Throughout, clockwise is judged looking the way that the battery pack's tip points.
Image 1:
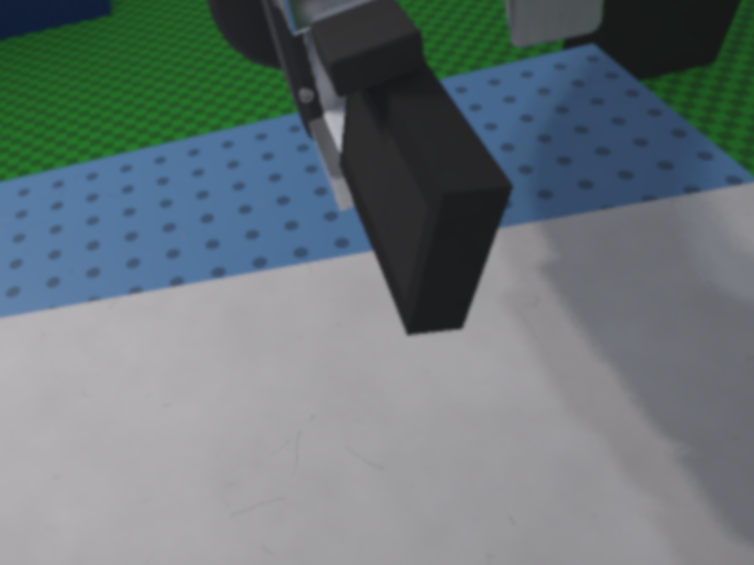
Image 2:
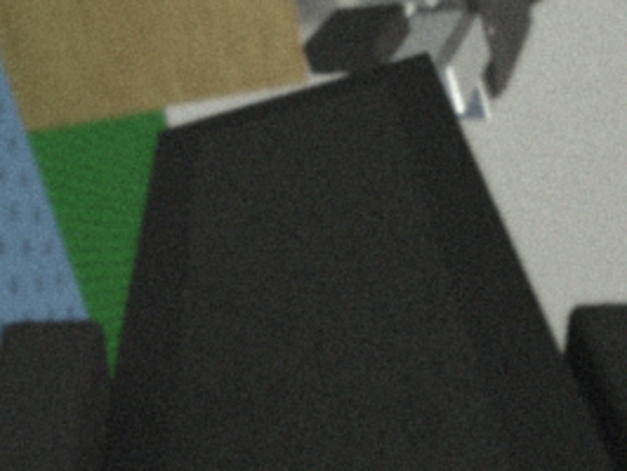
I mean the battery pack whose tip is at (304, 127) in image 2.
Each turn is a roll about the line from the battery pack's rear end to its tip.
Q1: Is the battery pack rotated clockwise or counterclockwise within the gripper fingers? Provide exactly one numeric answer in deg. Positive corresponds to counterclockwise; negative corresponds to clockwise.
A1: 17
